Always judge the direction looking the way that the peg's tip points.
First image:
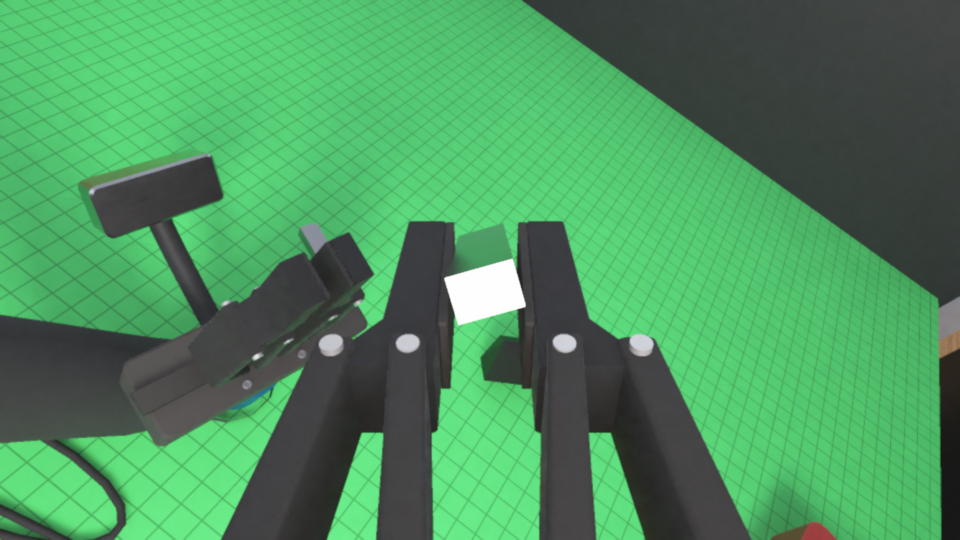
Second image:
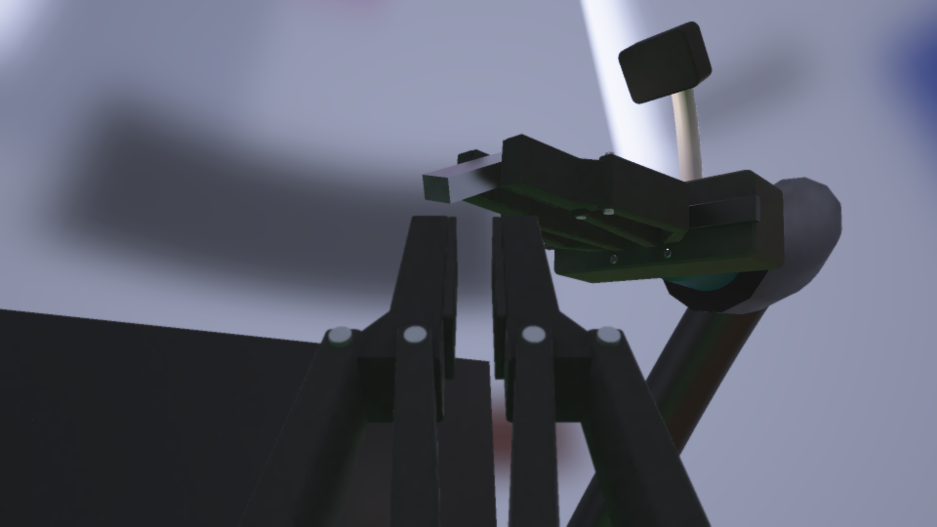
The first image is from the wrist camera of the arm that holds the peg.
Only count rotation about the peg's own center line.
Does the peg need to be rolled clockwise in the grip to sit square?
yes
